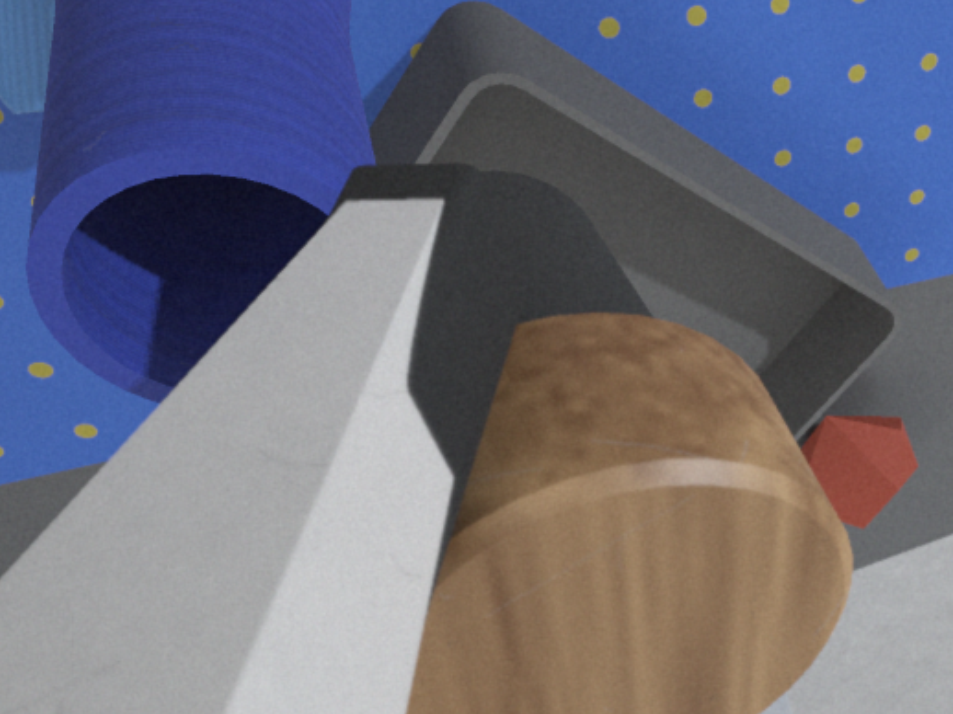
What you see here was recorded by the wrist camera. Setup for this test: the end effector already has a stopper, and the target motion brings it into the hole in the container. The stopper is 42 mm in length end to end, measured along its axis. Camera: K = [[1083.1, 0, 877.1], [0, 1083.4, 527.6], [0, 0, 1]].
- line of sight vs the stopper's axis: 34.7°
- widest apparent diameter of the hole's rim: 315 px
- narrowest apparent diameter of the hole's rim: 218 px

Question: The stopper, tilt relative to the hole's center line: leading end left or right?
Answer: left

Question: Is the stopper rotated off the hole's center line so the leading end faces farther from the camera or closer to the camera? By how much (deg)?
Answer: farther, 2.0°

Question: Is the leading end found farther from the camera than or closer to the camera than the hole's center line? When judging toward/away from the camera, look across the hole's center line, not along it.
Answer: closer

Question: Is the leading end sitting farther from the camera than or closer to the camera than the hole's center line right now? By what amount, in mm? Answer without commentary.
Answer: closer, 5.2 mm
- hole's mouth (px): (228, 294)

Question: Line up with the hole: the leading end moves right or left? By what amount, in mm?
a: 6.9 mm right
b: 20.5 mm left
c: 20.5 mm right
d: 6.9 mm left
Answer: b
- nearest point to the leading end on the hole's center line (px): (231, 343)
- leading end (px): (492, 273)
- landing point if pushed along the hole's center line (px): (479, 229)
